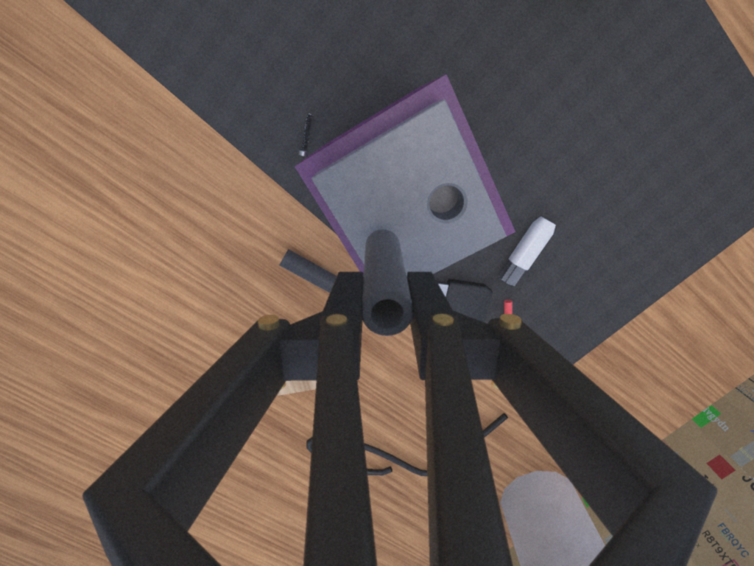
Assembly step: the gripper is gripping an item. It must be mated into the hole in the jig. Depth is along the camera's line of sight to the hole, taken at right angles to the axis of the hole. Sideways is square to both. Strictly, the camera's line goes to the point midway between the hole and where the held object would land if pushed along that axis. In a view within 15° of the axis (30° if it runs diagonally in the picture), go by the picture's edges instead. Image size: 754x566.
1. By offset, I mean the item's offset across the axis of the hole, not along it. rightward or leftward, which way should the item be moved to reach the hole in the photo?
rightward
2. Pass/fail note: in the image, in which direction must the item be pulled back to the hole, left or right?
Right
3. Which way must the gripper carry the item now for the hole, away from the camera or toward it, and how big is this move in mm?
Toward the camera, 3.8 mm.
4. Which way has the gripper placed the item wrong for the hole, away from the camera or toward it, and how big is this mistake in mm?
Away from the camera, 3.8 mm.
